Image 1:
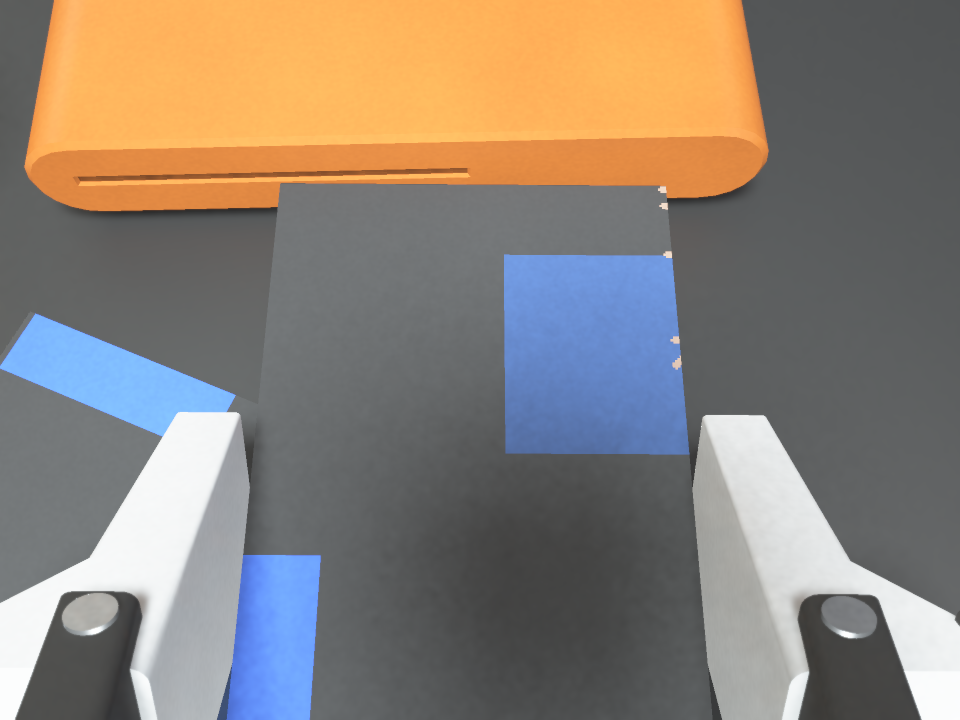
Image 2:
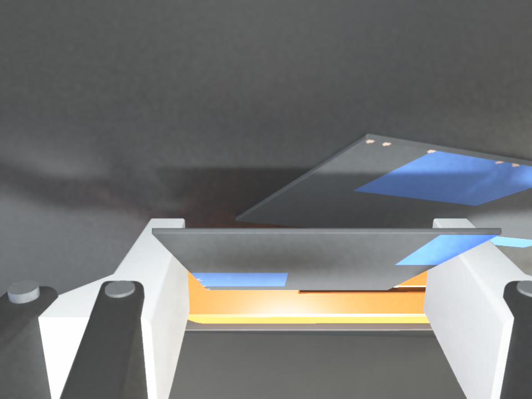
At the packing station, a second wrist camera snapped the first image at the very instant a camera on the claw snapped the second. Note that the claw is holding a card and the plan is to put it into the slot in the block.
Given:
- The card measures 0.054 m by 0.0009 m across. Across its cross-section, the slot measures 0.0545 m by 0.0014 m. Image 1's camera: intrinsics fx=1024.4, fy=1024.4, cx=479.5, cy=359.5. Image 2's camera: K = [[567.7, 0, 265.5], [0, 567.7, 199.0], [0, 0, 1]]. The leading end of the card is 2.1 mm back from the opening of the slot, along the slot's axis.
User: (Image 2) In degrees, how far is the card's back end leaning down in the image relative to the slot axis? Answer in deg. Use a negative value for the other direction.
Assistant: 0
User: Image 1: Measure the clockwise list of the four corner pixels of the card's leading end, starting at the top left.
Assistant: (290, 182), (655, 184), (654, 188), (291, 185)
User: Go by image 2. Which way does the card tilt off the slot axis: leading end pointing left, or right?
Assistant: left
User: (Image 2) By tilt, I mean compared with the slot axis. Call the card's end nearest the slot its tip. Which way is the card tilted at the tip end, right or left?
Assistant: Left
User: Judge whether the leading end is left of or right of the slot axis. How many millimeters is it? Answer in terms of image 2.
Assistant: left, 28.0 mm
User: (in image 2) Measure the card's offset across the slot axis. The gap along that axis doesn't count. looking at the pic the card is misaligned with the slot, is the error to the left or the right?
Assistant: to the left
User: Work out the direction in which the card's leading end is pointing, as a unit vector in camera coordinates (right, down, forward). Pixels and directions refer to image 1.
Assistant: [0.00, -0.91, 0.42]
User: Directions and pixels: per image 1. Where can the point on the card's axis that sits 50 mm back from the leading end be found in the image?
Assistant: (471, 534)
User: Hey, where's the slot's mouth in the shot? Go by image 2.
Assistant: (389, 289)
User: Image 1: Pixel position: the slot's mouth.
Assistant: (273, 176)
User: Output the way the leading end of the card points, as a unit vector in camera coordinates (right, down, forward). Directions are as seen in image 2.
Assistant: [0.00, 0.26, 0.97]
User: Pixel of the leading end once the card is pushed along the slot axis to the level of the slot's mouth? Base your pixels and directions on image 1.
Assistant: (472, 172)
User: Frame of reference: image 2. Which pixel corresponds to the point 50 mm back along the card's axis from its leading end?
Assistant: (309, 264)
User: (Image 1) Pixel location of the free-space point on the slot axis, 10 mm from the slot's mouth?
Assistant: (270, 238)
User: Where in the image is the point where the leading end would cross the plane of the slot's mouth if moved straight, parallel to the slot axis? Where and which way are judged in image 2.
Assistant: (297, 289)
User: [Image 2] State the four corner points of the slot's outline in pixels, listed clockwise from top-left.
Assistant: (302, 287), (477, 286), (478, 291), (302, 292)
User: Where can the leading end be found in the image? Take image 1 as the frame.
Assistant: (473, 185)
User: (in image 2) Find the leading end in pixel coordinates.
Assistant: (297, 288)
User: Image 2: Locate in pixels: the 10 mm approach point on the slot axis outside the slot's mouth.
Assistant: (395, 285)
